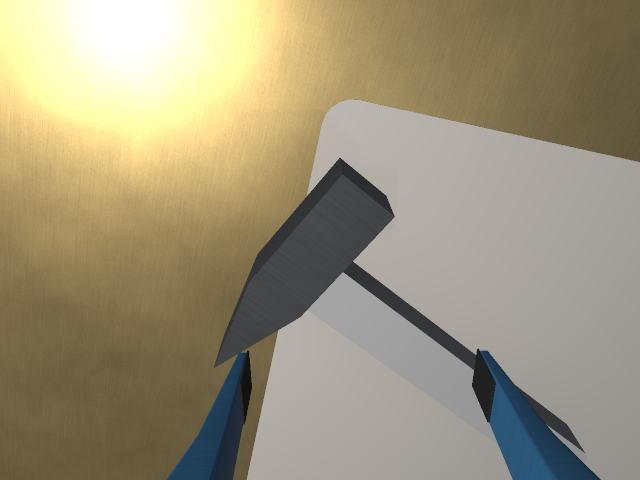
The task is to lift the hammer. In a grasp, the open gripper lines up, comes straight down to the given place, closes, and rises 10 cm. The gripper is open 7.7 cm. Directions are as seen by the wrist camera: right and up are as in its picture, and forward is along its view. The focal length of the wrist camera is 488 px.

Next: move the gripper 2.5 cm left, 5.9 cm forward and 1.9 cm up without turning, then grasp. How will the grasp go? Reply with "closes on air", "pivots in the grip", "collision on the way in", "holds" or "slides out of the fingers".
closes on air
